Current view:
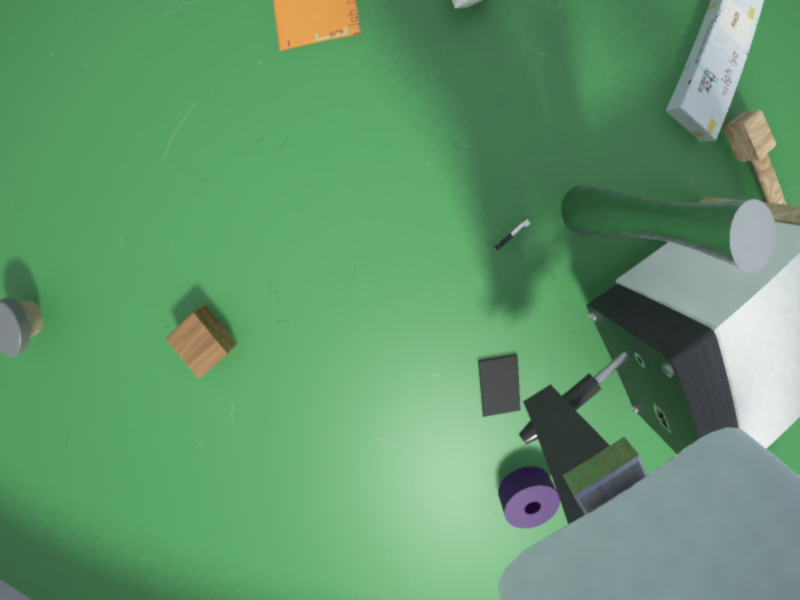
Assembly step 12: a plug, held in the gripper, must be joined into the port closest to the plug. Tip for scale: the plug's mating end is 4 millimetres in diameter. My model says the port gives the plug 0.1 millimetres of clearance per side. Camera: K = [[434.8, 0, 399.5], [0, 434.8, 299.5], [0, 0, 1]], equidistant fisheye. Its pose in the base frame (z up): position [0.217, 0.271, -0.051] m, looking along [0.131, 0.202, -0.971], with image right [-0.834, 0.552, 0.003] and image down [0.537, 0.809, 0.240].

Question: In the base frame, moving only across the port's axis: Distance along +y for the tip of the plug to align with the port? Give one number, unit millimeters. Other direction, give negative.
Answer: 1.8
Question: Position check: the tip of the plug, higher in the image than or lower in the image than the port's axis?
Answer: higher
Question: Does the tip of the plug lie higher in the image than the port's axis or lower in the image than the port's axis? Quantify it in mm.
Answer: higher, 5.3 mm
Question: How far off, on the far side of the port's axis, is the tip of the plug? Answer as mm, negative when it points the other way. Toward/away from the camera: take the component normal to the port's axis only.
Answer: 4.5
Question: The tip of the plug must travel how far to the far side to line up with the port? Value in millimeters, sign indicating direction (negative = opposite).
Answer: -4.5
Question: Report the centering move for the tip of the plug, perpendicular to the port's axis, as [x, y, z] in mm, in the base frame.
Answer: [0.0, 1.8, 6.8]
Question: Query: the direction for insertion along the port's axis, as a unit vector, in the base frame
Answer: [-1.00, 0.00, 0.00]
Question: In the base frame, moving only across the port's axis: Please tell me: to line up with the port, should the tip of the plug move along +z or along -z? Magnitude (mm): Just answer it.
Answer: +z, 6.8 mm
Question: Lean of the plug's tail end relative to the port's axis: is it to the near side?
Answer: no
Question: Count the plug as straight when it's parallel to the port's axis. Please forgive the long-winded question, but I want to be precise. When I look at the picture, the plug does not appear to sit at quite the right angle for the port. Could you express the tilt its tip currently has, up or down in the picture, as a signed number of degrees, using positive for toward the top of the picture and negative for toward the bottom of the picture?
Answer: +6°
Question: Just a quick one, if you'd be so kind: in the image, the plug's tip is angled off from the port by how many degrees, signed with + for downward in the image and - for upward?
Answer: -6°
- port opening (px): [639, 360]
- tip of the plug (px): [627, 353]
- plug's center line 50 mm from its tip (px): [535, 429]
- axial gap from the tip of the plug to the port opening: 1.8 mm
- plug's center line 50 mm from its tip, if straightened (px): [528, 418]
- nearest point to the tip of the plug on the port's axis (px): [636, 362]
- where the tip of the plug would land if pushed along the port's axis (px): [630, 351]
